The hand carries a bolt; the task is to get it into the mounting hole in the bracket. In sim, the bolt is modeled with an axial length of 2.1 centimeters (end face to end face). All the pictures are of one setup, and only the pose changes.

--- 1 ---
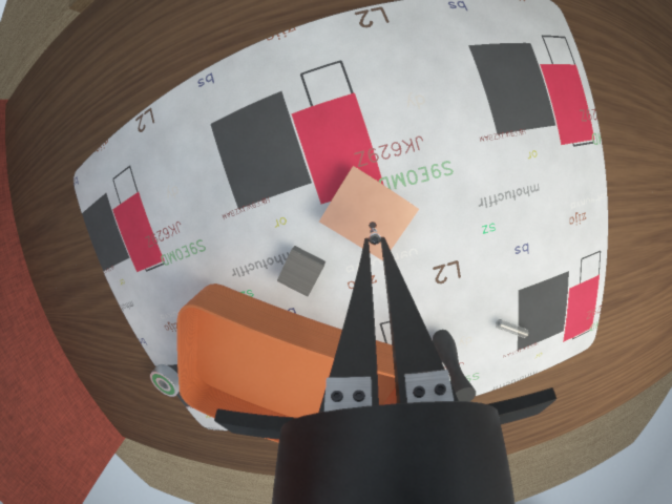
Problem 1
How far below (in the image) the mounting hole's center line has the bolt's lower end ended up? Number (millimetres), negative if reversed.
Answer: 0.0
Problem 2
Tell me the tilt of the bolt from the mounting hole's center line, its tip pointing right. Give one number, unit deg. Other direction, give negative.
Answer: 0
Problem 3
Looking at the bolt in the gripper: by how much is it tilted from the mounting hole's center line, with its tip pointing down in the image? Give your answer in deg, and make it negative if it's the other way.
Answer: 0
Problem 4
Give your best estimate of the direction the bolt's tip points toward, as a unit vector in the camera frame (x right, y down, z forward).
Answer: [0.06, -0.33, 0.94]

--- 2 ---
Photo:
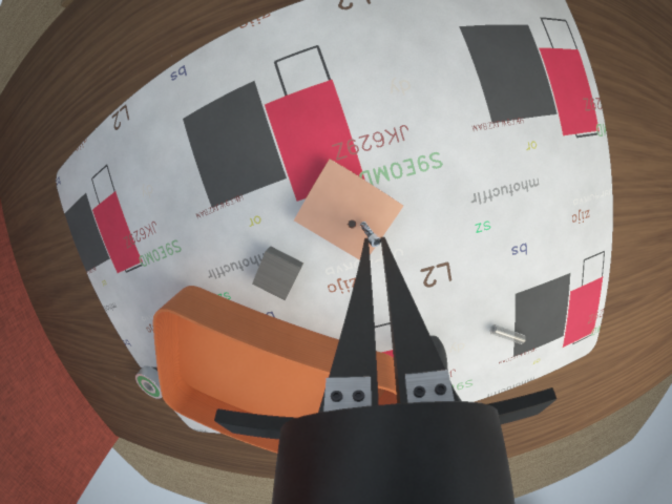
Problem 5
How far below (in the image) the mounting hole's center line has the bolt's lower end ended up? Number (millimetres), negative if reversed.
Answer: -0.8
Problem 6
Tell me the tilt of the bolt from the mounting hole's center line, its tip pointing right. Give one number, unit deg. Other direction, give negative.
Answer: -24
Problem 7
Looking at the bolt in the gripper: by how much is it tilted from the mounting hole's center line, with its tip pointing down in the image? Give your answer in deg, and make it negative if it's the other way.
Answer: -21
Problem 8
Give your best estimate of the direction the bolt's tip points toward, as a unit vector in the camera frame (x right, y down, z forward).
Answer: [-0.36, -0.64, 0.68]

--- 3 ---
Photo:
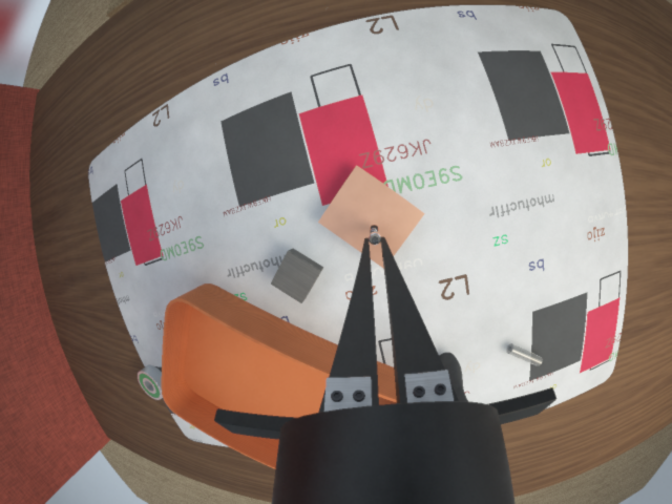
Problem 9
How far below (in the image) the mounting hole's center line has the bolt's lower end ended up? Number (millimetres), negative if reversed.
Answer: 1.1
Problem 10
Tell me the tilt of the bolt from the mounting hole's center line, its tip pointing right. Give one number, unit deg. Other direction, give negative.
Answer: -4
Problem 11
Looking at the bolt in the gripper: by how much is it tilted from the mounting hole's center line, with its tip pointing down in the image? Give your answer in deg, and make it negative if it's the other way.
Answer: -8
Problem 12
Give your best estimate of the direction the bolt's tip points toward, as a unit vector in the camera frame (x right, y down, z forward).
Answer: [0.06, -0.33, 0.94]

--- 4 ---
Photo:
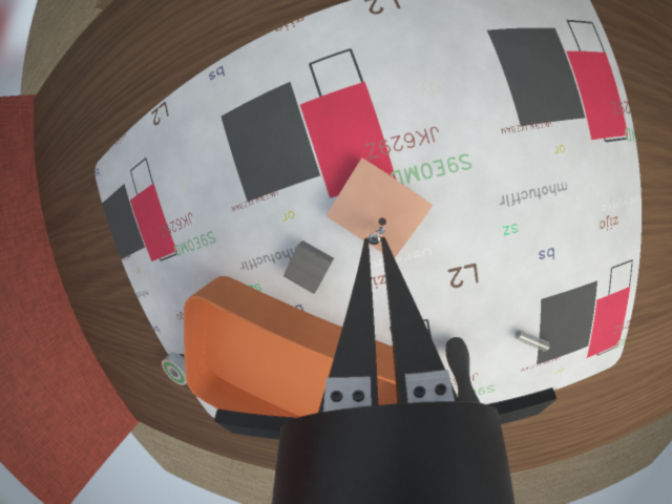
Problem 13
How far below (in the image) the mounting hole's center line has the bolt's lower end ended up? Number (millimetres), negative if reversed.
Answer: 4.3
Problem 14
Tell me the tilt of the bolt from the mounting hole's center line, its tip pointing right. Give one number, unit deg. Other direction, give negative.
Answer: 11
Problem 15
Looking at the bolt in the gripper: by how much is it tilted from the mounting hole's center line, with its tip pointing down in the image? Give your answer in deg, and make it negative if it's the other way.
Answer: -5
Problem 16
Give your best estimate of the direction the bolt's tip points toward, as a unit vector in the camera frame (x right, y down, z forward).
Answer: [0.37, -0.39, 0.84]

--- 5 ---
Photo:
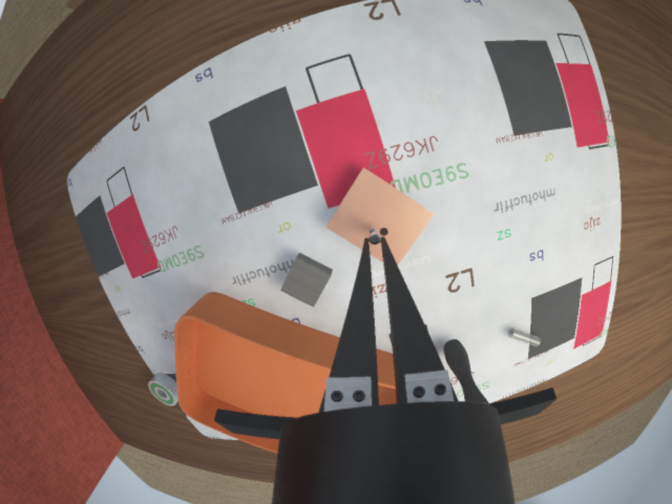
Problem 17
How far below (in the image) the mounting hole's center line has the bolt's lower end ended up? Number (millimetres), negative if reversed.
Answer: -0.9
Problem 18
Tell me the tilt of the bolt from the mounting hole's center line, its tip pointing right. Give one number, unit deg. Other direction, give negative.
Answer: 0
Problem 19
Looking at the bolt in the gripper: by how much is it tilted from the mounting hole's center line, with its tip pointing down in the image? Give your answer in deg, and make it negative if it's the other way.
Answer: 0
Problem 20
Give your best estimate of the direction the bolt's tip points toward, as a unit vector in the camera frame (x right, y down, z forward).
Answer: [0.06, -0.33, 0.94]

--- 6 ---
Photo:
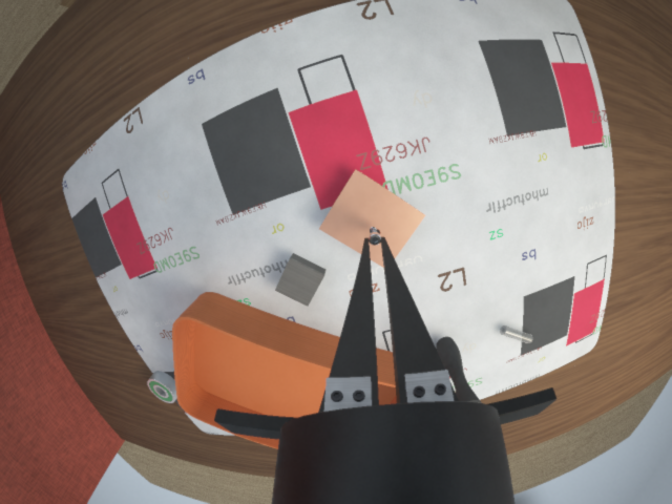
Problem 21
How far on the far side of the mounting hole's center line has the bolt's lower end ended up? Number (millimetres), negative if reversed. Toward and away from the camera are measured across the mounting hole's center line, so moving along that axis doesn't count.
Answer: -3.9
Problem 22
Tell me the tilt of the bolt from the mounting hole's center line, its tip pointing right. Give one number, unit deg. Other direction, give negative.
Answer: 0
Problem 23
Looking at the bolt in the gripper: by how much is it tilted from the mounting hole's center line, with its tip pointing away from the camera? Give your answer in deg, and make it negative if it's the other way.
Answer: -2
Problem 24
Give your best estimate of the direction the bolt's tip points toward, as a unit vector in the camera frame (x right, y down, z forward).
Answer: [0.04, -0.39, 0.92]

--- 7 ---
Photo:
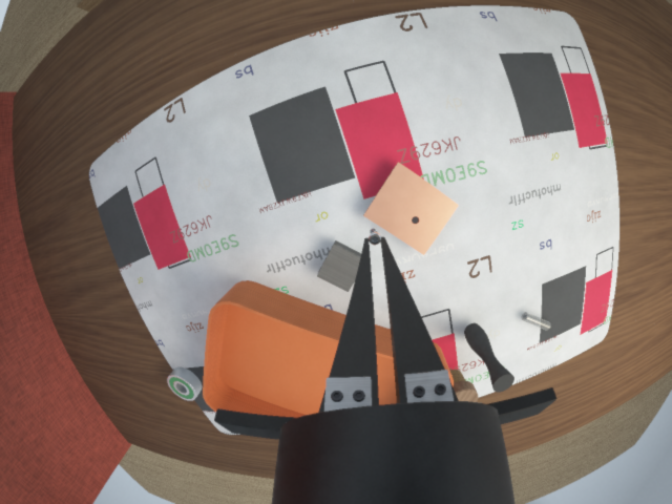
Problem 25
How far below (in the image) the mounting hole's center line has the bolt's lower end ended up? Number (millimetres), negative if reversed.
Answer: 4.4
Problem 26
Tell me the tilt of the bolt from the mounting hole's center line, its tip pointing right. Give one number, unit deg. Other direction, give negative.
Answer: 0
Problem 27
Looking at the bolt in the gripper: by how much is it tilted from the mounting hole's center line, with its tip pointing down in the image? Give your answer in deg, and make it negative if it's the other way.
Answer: -1
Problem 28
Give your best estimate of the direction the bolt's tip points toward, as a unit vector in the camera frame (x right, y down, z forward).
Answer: [0.06, -0.33, 0.94]

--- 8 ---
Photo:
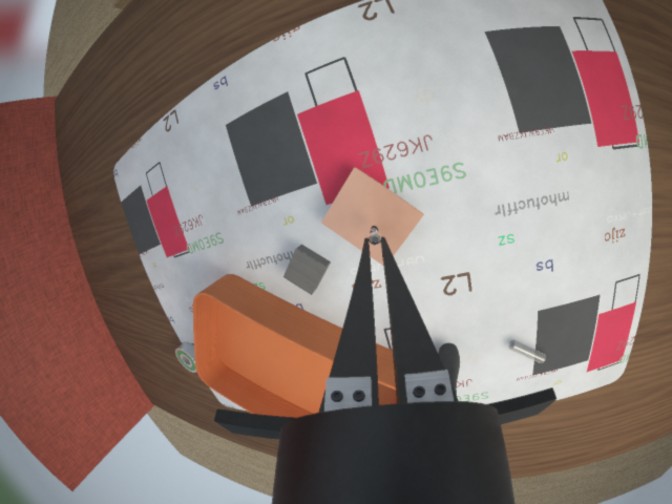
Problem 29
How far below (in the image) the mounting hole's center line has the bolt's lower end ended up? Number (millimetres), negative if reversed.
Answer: -1.4
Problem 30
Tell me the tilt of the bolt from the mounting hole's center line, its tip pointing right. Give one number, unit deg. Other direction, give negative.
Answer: -13
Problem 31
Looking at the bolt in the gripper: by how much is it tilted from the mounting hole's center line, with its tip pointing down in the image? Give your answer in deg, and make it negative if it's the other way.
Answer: 2
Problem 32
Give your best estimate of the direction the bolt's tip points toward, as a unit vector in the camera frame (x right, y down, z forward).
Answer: [0.06, -0.33, 0.94]
